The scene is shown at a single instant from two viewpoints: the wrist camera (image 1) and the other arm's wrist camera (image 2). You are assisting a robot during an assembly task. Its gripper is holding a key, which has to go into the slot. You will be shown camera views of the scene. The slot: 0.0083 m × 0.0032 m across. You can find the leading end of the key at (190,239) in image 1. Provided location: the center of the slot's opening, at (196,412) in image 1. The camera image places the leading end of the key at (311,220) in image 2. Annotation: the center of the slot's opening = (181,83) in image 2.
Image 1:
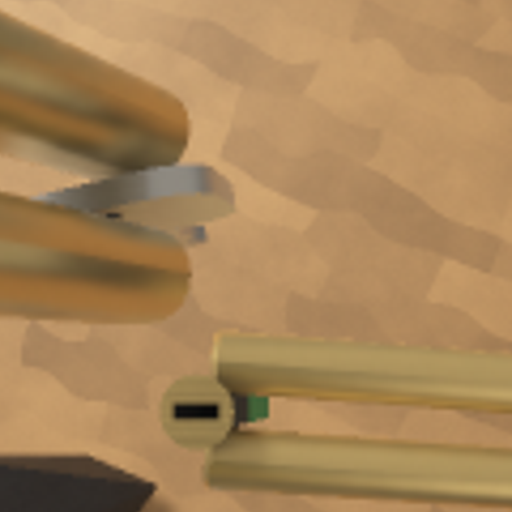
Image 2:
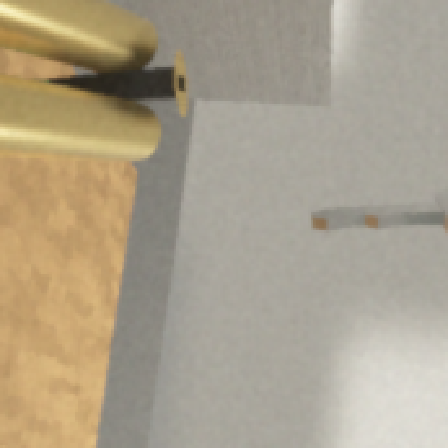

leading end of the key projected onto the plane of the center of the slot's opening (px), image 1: (219,255)
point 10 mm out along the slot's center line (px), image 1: (184,414)
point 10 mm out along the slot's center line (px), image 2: (231,79)
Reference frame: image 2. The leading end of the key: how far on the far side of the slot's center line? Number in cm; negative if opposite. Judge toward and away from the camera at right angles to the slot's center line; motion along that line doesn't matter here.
-0.4
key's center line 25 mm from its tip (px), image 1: (150,222)
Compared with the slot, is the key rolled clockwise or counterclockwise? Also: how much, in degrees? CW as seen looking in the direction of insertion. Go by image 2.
10 degrees counterclockwise
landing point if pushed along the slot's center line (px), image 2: (185,225)
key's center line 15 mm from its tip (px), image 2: (389,216)
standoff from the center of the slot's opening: 2.5 cm
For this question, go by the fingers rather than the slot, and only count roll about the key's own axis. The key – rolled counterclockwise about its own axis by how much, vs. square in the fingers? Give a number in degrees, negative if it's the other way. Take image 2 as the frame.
10
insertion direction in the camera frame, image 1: [0.20, -0.02, 0.98]
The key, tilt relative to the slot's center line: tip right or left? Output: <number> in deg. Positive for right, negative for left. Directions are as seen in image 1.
1
